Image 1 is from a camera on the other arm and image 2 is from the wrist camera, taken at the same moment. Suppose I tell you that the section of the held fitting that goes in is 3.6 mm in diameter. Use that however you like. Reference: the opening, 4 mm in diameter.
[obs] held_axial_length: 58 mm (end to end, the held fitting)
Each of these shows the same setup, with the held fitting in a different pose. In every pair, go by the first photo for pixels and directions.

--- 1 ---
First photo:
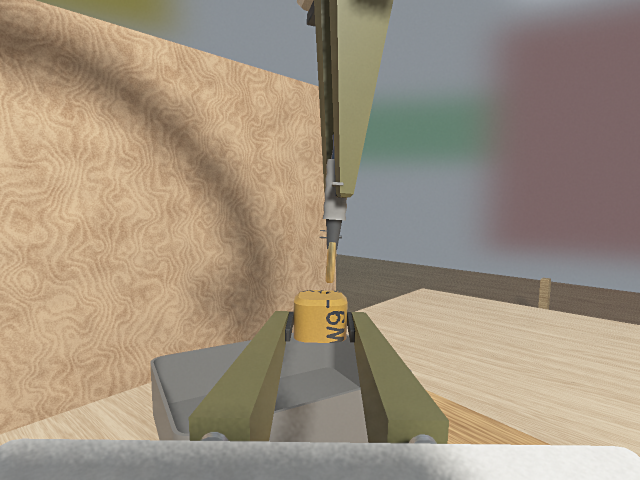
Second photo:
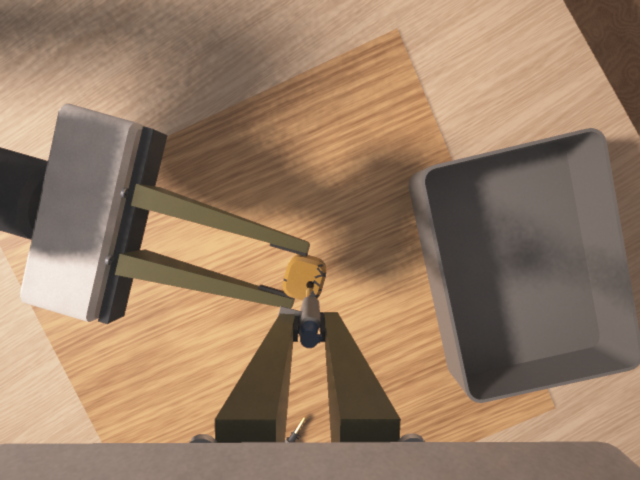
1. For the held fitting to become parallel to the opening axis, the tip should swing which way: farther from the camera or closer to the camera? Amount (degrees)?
Farther, 3 degrees
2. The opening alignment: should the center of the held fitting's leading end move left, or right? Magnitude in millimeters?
Left, 2.0 mm
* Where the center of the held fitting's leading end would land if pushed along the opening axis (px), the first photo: [329, 292]
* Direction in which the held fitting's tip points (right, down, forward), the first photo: [-0.07, 1.00, 0.07]
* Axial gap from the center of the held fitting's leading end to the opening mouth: 4.1 mm

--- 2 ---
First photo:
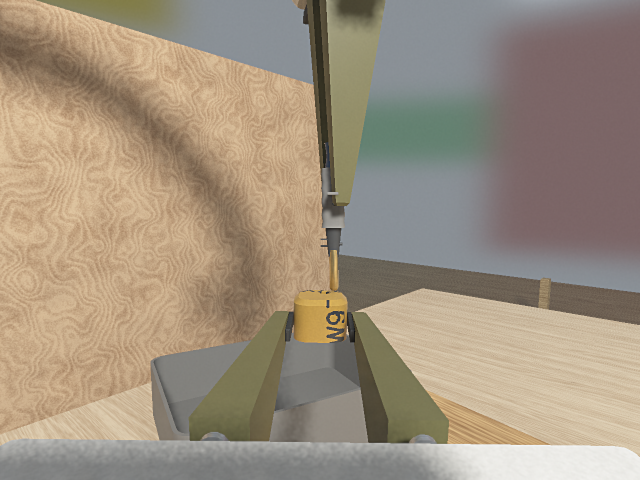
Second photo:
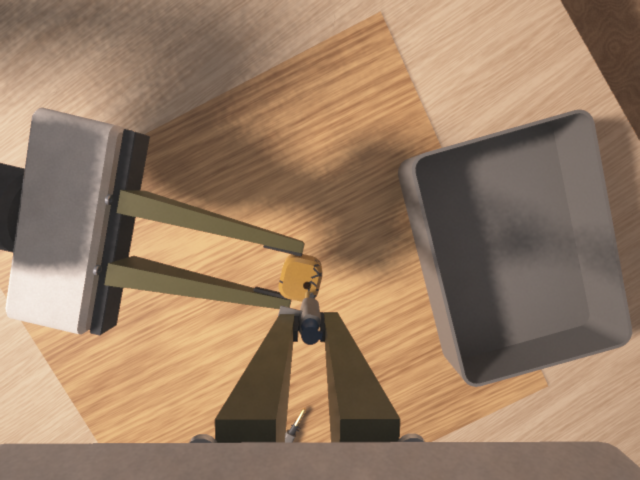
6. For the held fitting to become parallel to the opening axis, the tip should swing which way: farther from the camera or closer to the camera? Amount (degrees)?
Farther, 1 degree
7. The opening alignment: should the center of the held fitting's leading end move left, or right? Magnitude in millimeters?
Left, 3.8 mm
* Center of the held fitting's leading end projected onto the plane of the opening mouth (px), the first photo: [333, 292]
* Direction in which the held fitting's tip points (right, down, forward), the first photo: [0.01, 0.99, 0.11]
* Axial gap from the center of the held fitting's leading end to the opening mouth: 0.9 mm
